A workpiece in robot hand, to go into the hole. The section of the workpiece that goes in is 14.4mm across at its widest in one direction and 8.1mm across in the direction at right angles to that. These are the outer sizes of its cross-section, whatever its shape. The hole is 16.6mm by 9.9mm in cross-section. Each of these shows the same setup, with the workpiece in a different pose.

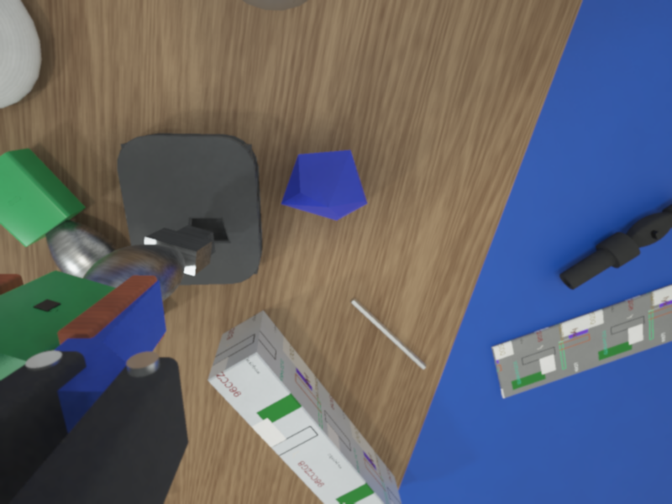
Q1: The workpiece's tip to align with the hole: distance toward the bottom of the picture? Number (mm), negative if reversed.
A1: -1
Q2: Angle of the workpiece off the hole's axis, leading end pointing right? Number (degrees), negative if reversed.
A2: +15.3
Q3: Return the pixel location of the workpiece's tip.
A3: (200, 237)
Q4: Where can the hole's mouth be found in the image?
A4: (207, 230)
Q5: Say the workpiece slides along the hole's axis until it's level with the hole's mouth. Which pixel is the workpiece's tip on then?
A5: (203, 233)

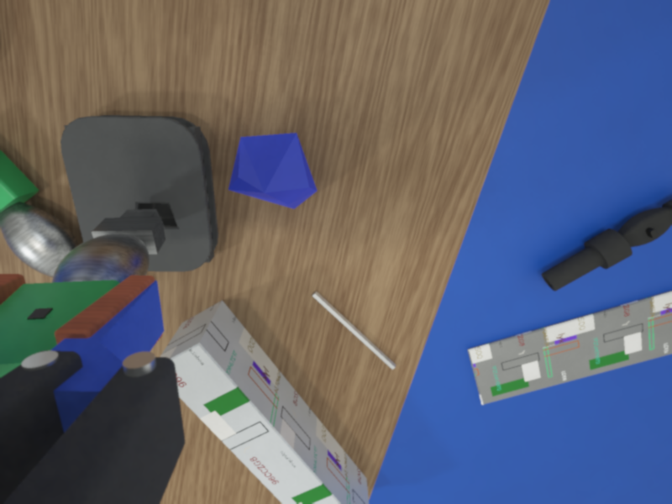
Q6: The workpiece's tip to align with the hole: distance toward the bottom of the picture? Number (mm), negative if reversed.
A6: 0
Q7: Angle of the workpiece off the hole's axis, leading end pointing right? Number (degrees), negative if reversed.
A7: -6.5
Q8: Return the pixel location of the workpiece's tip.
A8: (144, 218)
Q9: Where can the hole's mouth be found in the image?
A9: (154, 215)
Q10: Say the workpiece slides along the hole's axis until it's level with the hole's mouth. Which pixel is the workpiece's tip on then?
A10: (149, 215)

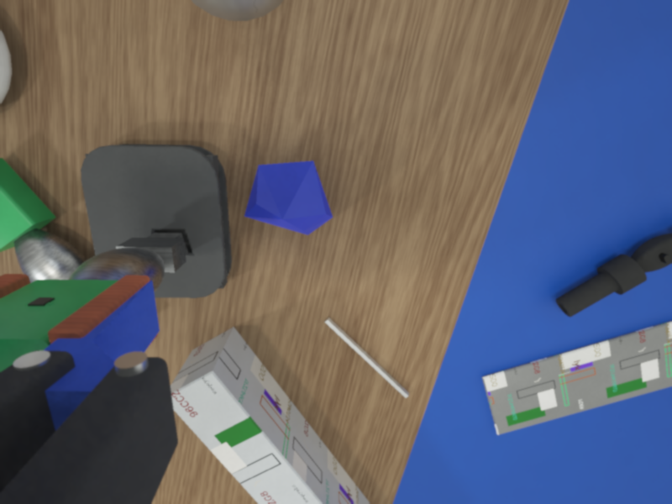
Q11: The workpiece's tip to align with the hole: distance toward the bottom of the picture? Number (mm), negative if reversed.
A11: 0
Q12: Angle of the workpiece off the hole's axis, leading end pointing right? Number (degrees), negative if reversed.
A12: 0.0
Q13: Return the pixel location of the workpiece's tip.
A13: (169, 242)
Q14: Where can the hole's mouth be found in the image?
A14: (170, 242)
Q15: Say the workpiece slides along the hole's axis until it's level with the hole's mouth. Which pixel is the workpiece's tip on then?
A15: (170, 242)

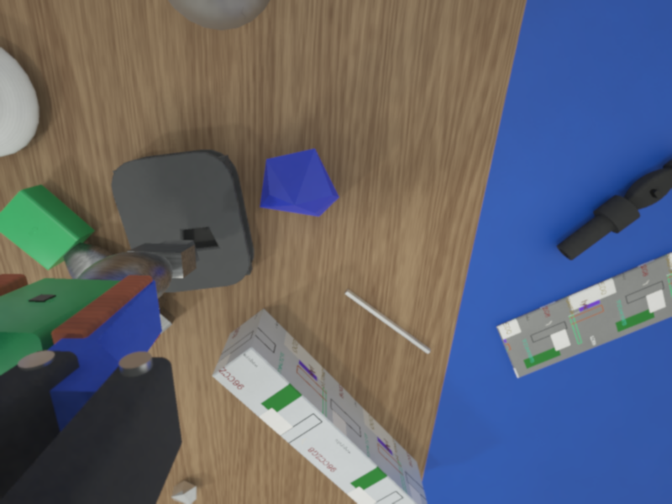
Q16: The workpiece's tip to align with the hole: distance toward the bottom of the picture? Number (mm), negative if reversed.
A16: +2
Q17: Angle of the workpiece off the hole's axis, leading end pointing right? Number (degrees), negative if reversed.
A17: +4.0
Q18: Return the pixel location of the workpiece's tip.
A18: (181, 249)
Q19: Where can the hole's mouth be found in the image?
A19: (197, 239)
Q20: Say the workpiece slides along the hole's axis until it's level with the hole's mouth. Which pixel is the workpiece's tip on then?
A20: (196, 235)

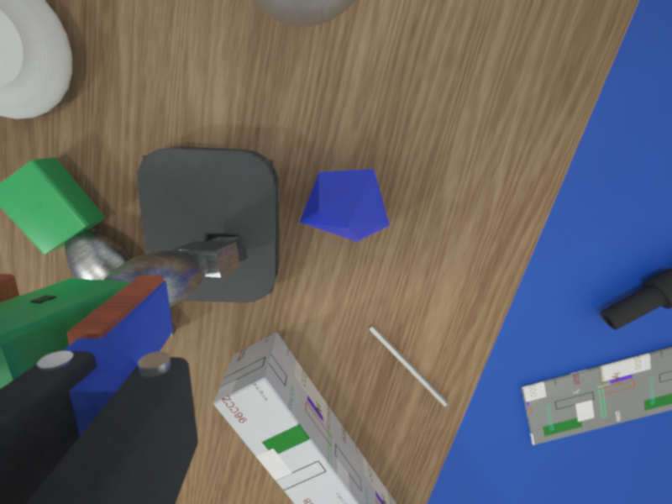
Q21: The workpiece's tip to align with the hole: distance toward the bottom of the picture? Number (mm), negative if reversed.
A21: +1
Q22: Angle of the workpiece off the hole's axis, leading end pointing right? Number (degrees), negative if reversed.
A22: +21.7
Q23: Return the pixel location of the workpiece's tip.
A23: (232, 246)
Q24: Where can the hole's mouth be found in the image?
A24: (222, 246)
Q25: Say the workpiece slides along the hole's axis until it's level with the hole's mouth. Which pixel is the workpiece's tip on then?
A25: (233, 244)
